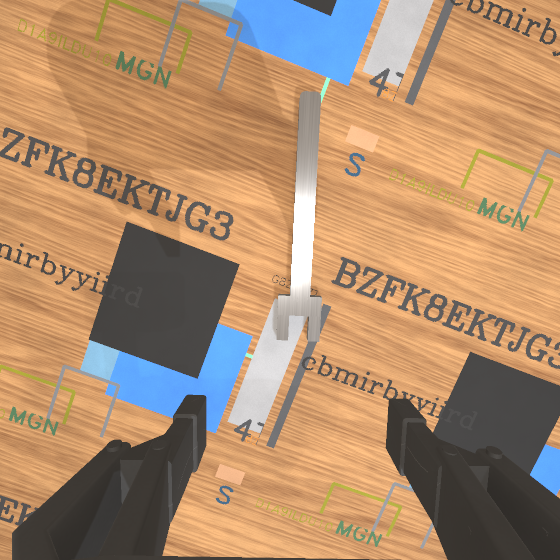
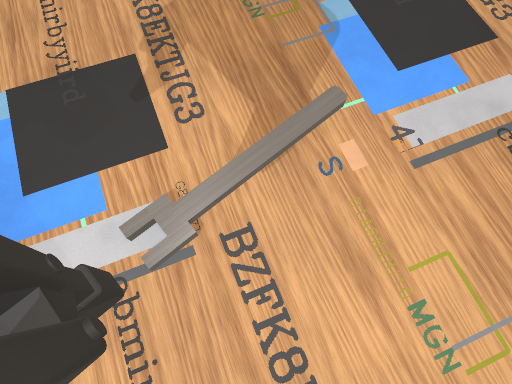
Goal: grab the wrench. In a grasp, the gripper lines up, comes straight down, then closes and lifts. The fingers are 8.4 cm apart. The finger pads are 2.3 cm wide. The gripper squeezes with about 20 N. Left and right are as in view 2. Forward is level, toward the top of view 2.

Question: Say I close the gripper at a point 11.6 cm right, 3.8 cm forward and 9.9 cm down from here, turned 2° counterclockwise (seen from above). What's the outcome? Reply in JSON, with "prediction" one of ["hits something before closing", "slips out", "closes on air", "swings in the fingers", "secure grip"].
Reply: {"prediction": "hits something before closing"}
